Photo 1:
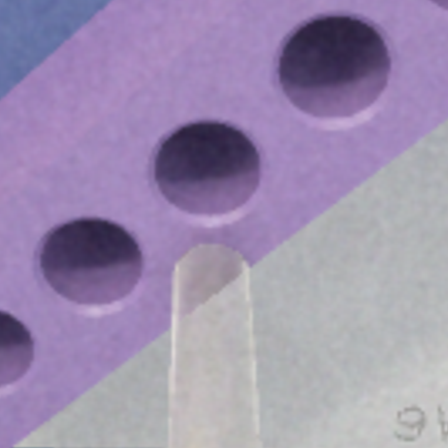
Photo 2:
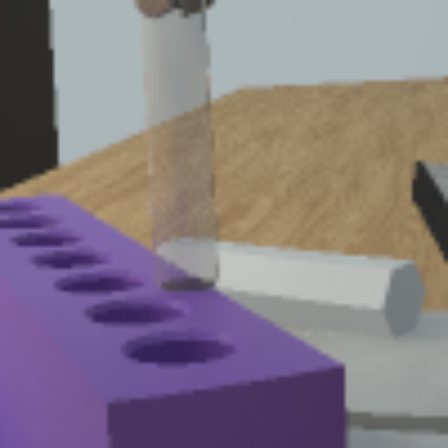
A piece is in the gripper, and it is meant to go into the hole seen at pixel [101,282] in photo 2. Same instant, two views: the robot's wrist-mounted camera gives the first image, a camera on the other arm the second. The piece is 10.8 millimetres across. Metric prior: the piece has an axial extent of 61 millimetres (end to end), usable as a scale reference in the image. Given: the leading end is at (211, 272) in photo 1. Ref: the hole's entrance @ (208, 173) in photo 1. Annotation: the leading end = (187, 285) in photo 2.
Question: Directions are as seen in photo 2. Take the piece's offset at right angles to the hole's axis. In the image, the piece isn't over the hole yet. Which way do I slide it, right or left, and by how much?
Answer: Left, 14.5 mm
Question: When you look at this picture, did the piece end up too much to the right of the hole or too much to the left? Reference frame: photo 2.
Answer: right
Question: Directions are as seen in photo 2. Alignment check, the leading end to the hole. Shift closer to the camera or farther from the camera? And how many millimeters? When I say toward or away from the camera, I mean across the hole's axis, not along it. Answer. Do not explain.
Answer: 6.7 mm farther
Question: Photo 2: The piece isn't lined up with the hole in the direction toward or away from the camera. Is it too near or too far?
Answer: Too near
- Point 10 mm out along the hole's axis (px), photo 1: (208, 208)
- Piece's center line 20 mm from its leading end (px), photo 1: (212, 352)
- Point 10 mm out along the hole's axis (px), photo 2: (98, 225)
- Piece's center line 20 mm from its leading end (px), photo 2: (181, 167)
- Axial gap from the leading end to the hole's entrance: 0.1 mm
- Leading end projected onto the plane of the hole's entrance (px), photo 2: (187, 286)
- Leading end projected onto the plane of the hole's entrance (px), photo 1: (211, 271)
